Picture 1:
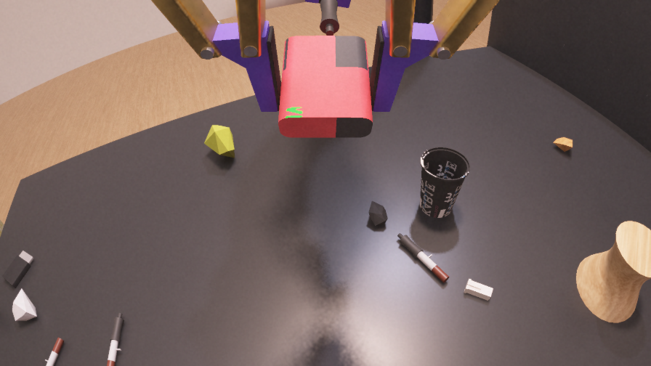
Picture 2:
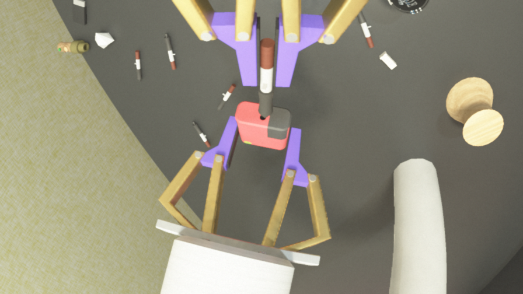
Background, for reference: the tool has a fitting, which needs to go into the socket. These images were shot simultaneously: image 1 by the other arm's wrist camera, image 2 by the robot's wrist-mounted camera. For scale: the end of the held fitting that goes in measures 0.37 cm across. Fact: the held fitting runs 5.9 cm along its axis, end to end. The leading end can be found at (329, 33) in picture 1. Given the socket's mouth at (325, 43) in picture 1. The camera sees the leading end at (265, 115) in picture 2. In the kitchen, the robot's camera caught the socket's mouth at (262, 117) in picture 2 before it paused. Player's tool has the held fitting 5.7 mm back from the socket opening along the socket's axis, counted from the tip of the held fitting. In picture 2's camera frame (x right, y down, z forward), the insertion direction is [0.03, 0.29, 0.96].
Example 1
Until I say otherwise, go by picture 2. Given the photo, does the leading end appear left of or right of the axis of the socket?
Right
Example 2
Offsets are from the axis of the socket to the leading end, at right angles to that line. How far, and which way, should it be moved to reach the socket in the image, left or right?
1.6 mm left
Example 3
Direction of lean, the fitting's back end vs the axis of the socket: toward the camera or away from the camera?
Away
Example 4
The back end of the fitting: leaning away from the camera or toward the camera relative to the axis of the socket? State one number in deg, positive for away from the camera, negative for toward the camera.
10
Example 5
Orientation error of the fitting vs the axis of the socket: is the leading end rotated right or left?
Left
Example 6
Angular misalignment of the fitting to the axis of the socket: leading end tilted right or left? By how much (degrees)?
Left, 2°
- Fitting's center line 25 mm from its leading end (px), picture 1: (328, 5)
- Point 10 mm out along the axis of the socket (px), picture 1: (325, 28)
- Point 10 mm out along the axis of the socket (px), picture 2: (262, 110)
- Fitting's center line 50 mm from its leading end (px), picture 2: (267, 57)
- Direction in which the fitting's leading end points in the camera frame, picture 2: [0.00, 0.45, 0.89]
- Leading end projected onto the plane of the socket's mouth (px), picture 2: (265, 119)
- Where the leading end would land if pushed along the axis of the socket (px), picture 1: (329, 42)
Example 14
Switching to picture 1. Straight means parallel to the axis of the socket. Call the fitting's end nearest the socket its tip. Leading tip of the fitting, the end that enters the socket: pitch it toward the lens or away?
Away
